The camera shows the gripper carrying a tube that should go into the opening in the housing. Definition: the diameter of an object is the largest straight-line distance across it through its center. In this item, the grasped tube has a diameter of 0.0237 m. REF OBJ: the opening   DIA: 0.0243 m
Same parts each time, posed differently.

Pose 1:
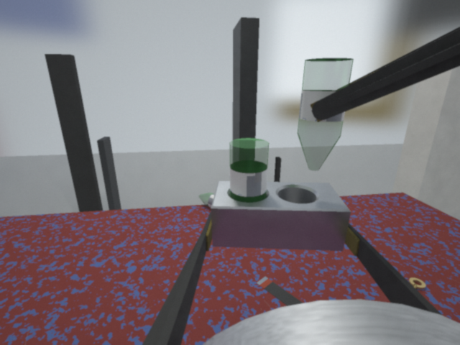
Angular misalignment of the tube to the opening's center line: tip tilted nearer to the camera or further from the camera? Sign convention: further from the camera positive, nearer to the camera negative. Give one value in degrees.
-2
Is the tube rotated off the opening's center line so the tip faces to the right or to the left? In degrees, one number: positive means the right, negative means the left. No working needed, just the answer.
0
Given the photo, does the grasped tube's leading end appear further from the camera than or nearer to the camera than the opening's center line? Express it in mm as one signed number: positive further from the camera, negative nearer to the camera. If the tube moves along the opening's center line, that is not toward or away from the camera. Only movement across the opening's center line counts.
-0.6
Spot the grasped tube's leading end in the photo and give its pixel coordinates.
[313, 169]
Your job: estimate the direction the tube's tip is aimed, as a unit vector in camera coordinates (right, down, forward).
[-0.01, 0.94, 0.35]

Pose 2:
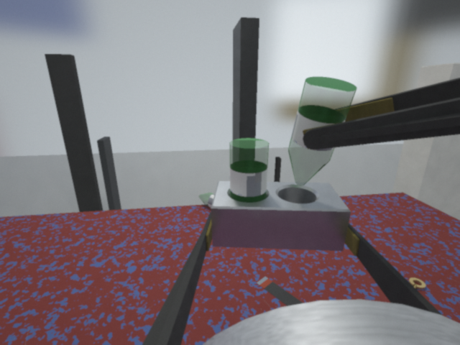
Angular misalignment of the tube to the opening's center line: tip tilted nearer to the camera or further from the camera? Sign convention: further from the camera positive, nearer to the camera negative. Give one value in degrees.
12
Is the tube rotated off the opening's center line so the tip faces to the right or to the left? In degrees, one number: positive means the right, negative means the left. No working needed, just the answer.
-8
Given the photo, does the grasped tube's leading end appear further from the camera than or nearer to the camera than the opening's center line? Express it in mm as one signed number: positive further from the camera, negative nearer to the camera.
-2.8
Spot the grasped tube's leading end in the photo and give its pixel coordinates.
[300, 182]
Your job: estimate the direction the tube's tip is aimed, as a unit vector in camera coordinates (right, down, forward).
[-0.07, 0.80, 0.59]

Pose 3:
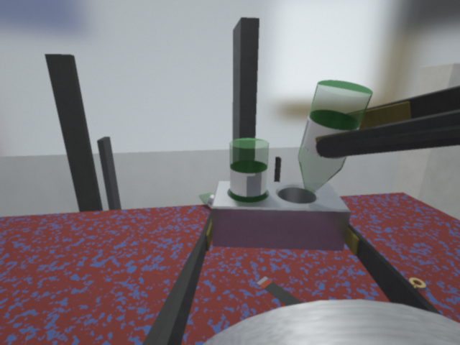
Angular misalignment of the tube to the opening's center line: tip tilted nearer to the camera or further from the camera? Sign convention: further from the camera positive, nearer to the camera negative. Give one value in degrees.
12
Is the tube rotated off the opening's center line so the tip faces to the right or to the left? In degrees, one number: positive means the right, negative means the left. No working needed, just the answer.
-8
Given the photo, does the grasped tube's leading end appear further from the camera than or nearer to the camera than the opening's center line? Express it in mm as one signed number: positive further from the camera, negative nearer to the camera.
-8.7
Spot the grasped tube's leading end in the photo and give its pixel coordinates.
[309, 190]
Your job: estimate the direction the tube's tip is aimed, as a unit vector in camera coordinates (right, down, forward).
[-0.06, 0.80, 0.59]

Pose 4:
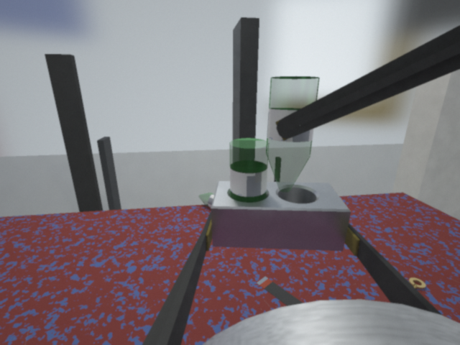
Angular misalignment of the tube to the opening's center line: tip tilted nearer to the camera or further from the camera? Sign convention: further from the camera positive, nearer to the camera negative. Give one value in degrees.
-5
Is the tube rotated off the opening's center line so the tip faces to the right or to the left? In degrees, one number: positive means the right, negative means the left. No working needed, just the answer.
0
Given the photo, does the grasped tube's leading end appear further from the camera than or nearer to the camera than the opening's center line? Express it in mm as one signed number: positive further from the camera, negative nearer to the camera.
-17.7
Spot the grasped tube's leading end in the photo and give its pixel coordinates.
[284, 190]
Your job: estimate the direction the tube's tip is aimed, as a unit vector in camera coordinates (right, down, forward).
[-0.02, 0.95, 0.30]

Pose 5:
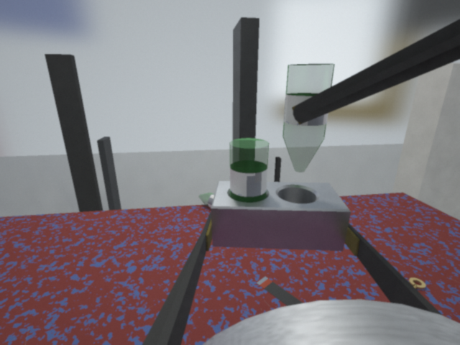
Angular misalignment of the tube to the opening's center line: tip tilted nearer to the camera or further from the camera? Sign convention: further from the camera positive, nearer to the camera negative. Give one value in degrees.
0
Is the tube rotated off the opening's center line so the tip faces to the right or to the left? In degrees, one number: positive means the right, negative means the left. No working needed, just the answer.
0
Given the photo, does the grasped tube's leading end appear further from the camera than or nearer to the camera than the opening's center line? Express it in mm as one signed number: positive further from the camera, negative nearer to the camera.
0.0
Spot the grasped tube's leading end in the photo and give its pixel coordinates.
[299, 170]
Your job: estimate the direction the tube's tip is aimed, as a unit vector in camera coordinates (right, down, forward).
[0.01, 0.93, 0.37]

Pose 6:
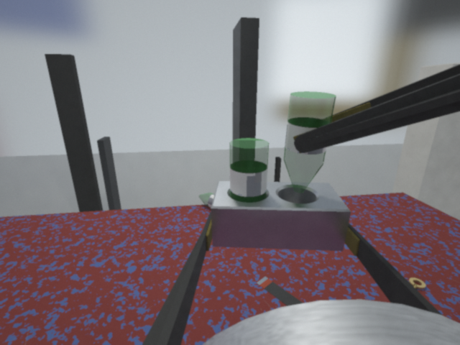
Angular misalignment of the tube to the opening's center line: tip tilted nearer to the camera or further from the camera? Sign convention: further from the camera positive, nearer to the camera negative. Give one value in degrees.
4
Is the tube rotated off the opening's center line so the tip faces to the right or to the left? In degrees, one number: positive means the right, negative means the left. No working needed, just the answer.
-2
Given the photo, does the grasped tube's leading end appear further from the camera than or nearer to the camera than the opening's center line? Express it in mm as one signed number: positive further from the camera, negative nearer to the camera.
2.3
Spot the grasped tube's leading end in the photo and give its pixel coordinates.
[298, 190]
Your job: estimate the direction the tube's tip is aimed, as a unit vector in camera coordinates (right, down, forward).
[0.00, 0.90, 0.45]

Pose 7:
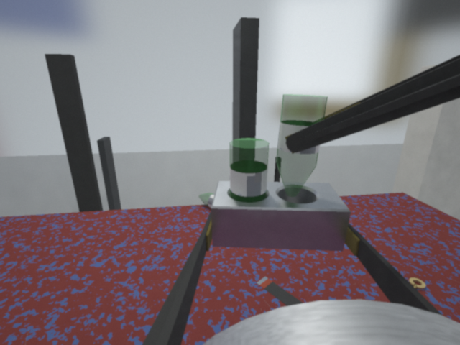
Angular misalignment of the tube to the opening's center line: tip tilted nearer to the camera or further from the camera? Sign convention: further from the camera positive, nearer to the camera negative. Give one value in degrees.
-3
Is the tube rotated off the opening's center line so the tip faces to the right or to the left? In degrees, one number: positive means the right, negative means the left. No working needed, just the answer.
-2
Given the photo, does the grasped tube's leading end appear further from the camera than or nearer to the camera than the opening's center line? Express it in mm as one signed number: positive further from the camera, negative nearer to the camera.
-4.0
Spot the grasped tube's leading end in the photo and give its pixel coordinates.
[291, 195]
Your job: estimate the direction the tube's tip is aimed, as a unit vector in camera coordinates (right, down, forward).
[-0.04, 0.94, 0.34]

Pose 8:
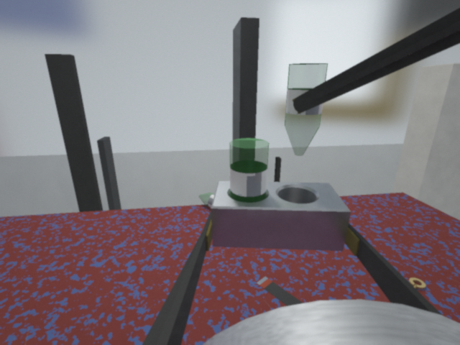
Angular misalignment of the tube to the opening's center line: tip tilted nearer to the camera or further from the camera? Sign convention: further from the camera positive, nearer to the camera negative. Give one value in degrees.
0
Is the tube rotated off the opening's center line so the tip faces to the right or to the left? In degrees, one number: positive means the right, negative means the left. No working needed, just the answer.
0
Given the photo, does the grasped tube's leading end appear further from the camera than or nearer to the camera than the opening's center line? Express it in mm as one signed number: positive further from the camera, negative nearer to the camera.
29.0
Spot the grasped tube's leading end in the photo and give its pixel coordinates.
[298, 154]
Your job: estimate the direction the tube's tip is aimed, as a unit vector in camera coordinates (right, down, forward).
[0.01, 0.93, 0.37]
